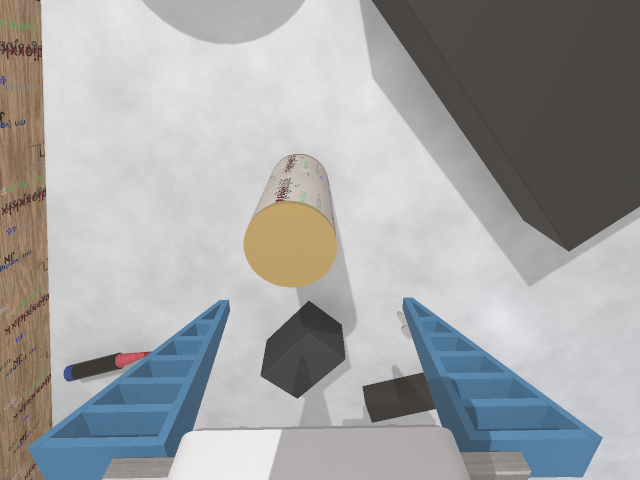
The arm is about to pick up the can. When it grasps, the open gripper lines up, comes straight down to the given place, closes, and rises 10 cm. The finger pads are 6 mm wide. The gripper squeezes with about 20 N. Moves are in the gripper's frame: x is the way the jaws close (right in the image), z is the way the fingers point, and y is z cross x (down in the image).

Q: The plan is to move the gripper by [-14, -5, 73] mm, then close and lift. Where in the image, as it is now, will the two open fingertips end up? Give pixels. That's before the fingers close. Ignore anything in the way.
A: [232, 230] and [355, 228]

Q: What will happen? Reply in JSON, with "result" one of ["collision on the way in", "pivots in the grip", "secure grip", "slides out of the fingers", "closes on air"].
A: {"result": "secure grip"}

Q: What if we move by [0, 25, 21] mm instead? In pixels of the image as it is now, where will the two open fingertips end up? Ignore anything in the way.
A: [243, 320] and [389, 318]

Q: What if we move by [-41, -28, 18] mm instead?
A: [141, 232] and [310, 231]

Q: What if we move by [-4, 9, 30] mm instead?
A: [236, 285] and [380, 284]

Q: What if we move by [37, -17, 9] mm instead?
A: [310, 260] and [481, 259]

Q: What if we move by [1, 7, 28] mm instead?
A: [245, 284] and [392, 283]

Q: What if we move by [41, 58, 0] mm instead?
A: [321, 395] and [471, 393]

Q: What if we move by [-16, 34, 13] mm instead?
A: [211, 343] and [360, 341]

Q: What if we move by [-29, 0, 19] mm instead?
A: [179, 283] and [336, 281]
